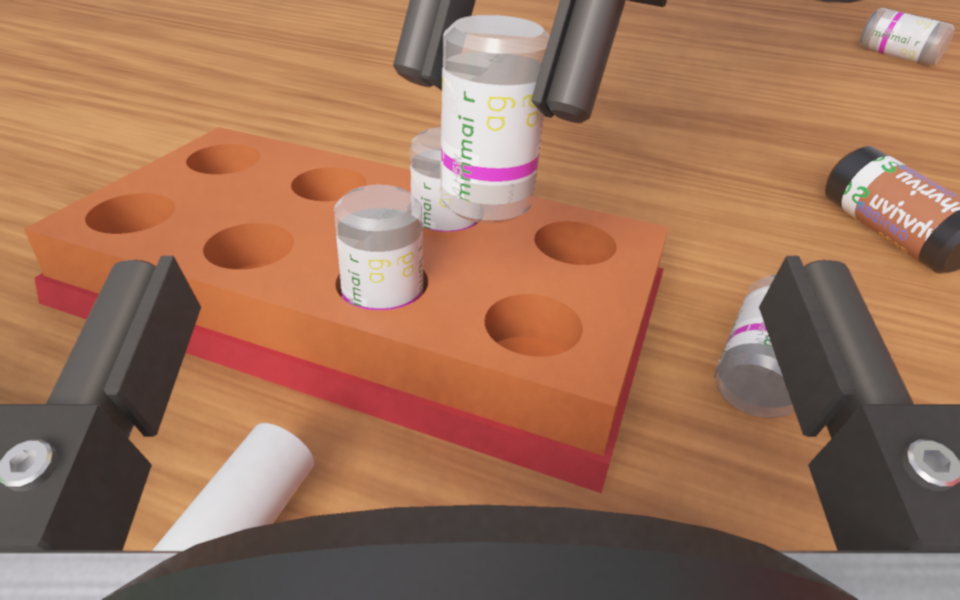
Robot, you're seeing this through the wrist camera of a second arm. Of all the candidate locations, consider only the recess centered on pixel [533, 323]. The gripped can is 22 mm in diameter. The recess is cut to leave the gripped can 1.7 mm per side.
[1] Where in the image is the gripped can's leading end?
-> (486, 204)
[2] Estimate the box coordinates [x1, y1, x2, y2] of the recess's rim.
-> [484, 294, 582, 356]
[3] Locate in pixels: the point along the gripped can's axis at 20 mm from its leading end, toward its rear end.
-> (492, 122)
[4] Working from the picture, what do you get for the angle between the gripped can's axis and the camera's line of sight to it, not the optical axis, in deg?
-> 62
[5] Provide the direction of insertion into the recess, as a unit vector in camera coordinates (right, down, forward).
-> [-0.05, 0.80, 0.60]
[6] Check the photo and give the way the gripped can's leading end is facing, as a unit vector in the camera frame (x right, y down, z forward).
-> [-0.06, 0.80, 0.60]
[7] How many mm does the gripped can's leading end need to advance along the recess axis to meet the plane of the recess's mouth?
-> 30 mm
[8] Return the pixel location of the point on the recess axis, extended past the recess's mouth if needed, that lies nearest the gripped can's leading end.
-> (546, 222)
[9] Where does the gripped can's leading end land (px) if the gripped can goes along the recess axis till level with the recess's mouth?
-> (480, 303)
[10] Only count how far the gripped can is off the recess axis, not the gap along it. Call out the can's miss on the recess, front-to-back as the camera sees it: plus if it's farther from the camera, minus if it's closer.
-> +6 mm
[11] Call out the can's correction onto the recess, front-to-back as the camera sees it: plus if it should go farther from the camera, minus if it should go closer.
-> -6 mm
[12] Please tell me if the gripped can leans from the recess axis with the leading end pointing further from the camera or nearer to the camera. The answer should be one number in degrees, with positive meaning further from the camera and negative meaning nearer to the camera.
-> 0
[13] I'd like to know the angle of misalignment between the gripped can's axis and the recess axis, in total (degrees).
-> 0
